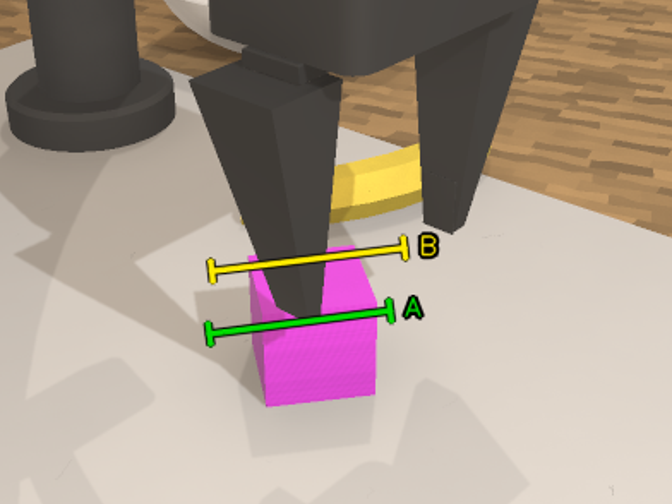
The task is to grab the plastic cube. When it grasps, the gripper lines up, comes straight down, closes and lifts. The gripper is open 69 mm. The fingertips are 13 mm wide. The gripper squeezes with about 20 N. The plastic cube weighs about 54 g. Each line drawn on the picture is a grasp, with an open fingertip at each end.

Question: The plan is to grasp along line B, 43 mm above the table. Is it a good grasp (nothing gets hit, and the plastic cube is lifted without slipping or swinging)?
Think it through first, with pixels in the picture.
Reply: Open fingertips: [211, 271] and [404, 248]
Way in: clear.
Between the pads: nothing. They close 4 mm short of it.
Answer: No
